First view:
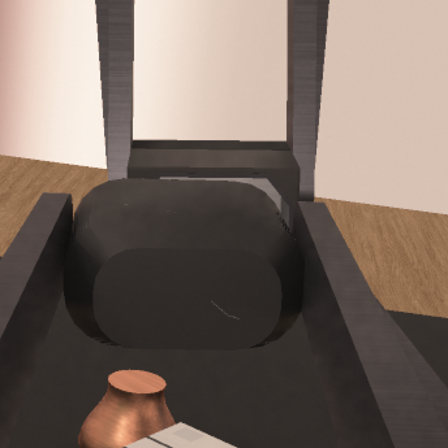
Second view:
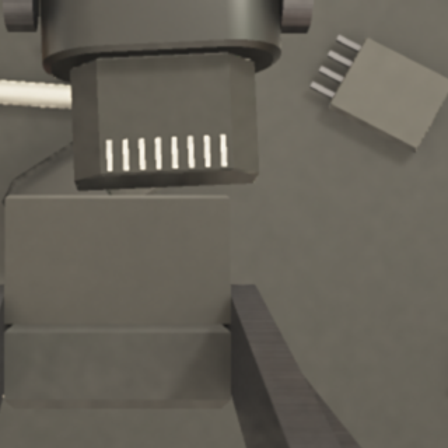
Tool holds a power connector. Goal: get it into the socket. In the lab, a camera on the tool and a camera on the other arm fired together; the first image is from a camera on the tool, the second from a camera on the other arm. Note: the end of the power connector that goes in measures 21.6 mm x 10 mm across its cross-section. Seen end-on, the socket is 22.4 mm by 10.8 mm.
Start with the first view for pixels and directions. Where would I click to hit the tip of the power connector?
(173, 212)
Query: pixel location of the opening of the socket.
(213, 213)
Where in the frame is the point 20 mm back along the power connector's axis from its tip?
(179, 249)
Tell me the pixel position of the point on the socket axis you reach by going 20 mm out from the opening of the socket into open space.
(217, 249)
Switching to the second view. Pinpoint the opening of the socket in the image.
(117, 204)
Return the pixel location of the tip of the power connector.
(166, 180)
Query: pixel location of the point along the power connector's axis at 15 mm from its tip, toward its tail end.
(161, 54)
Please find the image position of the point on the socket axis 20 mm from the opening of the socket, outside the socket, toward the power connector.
(117, 36)
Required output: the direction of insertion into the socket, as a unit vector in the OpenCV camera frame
[0.00, 1.00, -0.05]
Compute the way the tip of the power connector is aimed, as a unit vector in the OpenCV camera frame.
[0.04, 1.00, -0.05]
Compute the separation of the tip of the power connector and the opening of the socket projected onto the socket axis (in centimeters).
0.27 cm
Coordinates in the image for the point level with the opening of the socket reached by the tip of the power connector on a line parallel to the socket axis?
(166, 203)
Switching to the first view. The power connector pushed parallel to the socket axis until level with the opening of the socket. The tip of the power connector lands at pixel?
(174, 208)
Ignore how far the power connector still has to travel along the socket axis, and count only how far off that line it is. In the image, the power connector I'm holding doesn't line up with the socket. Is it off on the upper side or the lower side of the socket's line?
upper
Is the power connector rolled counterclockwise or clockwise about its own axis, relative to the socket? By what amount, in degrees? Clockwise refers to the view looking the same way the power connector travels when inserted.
Clockwise, 1°
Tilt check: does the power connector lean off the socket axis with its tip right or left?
Left
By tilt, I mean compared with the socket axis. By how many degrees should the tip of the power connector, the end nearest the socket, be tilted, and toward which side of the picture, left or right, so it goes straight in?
2° to the right
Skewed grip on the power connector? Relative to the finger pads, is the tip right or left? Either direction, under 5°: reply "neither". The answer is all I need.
neither
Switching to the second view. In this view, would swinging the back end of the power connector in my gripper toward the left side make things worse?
Yes
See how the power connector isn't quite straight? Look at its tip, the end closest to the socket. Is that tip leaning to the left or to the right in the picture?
Right
